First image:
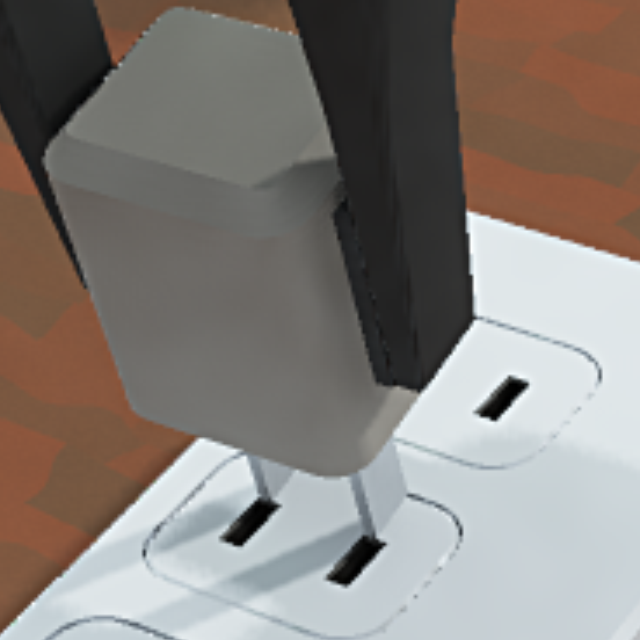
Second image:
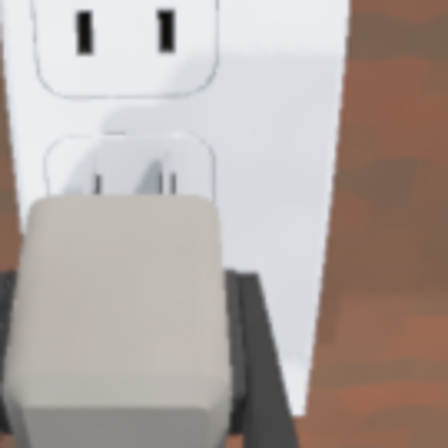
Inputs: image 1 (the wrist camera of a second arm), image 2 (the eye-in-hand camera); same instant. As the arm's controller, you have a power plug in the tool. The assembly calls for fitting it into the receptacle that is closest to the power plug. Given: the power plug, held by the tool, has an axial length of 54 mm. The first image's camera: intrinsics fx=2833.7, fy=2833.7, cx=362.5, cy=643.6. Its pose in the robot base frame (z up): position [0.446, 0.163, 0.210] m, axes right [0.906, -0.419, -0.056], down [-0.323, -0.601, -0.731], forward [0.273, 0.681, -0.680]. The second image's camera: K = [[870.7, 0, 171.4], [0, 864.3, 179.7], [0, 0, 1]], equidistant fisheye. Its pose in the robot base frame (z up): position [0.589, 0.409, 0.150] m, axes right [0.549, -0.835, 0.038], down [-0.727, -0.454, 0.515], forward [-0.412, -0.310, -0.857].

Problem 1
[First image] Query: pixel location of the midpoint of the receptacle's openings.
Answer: (302,541)
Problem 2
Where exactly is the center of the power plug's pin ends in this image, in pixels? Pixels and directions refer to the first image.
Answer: (334,498)
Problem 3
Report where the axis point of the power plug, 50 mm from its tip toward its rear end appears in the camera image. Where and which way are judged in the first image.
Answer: (229,131)
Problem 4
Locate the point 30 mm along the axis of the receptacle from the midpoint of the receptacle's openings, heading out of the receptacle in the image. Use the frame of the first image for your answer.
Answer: (280,299)
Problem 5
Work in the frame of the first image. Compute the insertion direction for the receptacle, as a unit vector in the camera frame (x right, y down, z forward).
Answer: [0.06, 0.73, 0.68]
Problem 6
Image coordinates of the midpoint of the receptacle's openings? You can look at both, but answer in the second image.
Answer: (130,192)
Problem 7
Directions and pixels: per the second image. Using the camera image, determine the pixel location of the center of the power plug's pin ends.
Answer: (128,163)
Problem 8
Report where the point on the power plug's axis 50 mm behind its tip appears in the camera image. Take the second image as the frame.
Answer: (119,418)
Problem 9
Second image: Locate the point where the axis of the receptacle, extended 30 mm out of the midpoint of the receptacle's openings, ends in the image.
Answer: (129,302)
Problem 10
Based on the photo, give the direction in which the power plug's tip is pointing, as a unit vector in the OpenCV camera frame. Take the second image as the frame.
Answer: [-0.01, -0.67, 0.74]
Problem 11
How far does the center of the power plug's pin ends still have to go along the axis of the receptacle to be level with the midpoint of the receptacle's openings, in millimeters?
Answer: 1 mm
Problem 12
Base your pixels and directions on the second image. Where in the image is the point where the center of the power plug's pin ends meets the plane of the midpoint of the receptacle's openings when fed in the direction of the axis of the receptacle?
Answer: (128,161)
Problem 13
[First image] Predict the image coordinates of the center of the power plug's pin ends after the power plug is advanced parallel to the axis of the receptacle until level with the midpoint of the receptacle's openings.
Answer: (334,505)
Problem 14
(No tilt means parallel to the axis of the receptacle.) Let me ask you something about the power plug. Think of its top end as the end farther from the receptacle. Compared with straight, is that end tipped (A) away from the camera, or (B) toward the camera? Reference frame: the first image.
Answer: B
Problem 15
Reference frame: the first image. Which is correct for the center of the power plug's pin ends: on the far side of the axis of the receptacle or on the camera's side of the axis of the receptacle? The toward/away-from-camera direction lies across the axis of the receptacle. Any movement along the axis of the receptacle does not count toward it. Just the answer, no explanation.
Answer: Far side
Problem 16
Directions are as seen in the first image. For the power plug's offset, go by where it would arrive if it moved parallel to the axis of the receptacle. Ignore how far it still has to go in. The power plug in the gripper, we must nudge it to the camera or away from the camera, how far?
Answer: To the camera, 5 mm.
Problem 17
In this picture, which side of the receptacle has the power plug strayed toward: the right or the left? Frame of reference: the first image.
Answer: It has strayed toward the right.
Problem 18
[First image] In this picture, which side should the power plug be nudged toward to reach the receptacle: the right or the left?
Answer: It should be nudged toward the left.
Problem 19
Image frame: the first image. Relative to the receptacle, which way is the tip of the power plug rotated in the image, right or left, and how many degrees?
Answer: Right, 8 degrees
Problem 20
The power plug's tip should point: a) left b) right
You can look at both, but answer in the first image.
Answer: a
